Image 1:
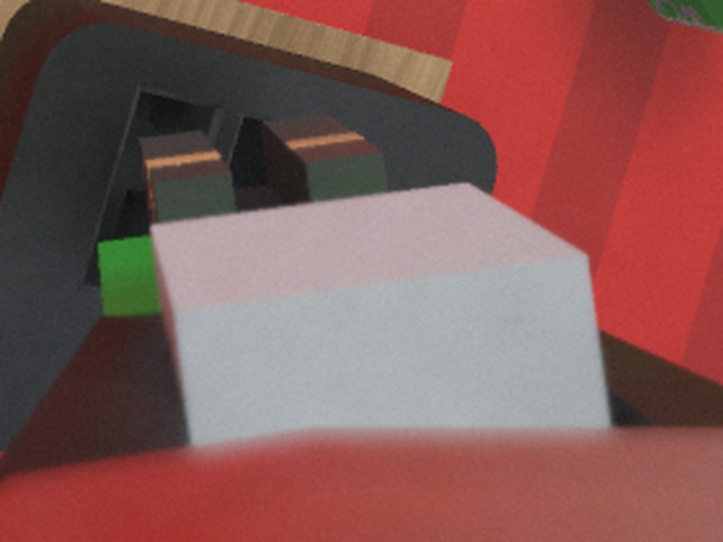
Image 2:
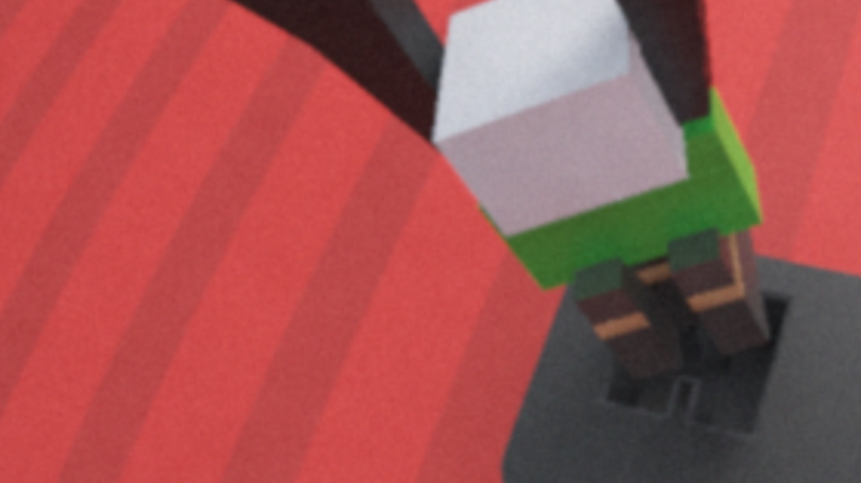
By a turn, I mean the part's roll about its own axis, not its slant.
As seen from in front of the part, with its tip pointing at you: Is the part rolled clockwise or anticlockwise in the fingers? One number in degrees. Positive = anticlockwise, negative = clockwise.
-8
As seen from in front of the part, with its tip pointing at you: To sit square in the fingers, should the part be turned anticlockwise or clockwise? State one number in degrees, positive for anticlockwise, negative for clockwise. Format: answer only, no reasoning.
+8
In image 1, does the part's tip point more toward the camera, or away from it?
away
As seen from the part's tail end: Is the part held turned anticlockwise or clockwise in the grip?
anticlockwise
